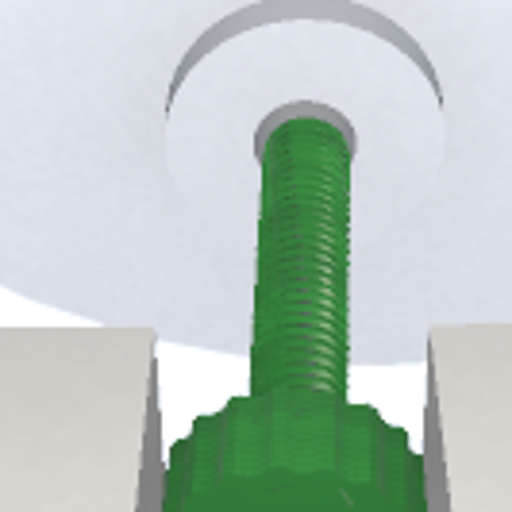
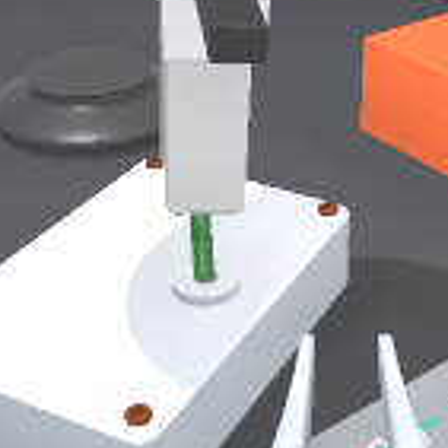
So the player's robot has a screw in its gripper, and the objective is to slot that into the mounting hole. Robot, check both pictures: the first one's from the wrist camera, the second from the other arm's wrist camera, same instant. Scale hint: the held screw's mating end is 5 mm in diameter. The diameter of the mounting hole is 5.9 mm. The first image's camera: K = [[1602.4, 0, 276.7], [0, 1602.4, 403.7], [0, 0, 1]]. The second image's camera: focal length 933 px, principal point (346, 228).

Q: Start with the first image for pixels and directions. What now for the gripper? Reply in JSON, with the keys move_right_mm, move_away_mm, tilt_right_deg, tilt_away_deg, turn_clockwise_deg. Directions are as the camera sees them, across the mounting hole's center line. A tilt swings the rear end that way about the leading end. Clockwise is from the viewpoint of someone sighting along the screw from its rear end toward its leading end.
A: {"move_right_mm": -0.1, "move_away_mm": -0.3, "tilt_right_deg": 2, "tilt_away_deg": 0, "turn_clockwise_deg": 0}
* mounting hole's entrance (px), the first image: (305, 145)
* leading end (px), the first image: (306, 151)
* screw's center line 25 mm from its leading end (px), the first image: (296, 463)
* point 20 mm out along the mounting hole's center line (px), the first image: (309, 381)
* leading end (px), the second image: (204, 276)
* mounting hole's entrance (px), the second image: (205, 277)
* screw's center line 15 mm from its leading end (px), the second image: (200, 221)
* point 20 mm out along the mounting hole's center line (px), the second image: (200, 204)
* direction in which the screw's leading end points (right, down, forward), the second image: [-0.02, 0.86, 0.52]
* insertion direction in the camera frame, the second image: [-0.03, 0.84, 0.54]
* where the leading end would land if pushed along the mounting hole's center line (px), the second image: (204, 277)
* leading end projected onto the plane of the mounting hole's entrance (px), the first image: (306, 149)
